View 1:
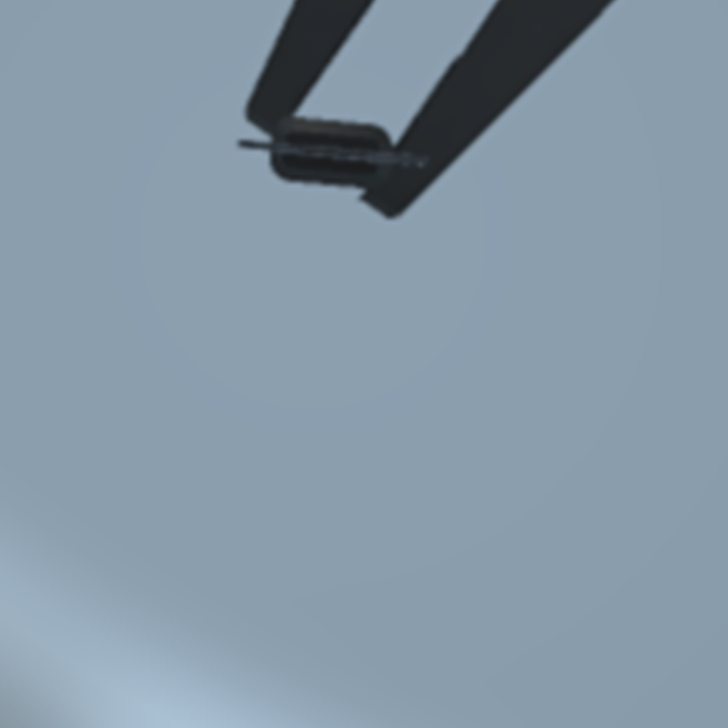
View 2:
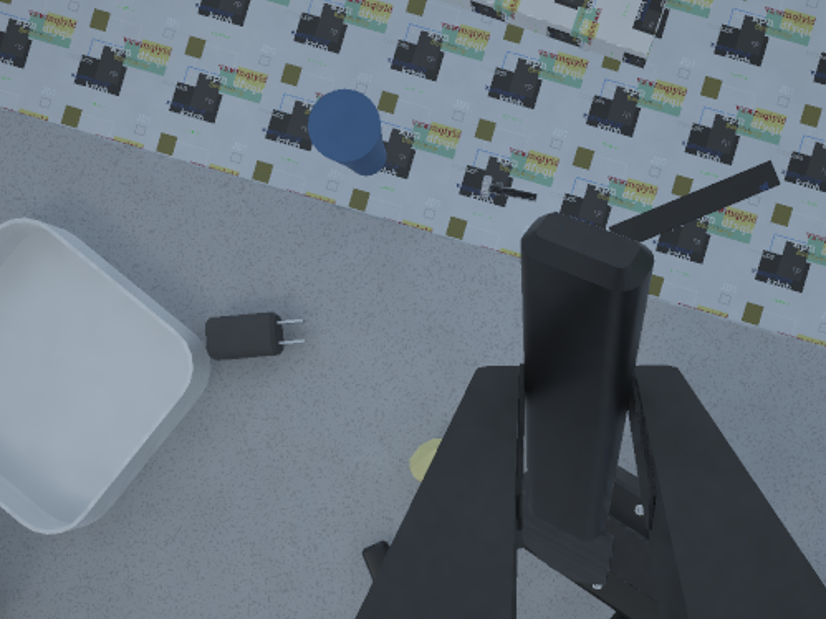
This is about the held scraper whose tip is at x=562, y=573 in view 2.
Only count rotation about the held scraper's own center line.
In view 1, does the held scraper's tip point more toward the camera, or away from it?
toward
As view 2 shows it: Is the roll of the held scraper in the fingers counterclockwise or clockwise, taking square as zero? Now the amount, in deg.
clockwise, 29 degrees
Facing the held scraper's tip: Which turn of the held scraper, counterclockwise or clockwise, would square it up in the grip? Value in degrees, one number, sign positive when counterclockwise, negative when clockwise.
-29
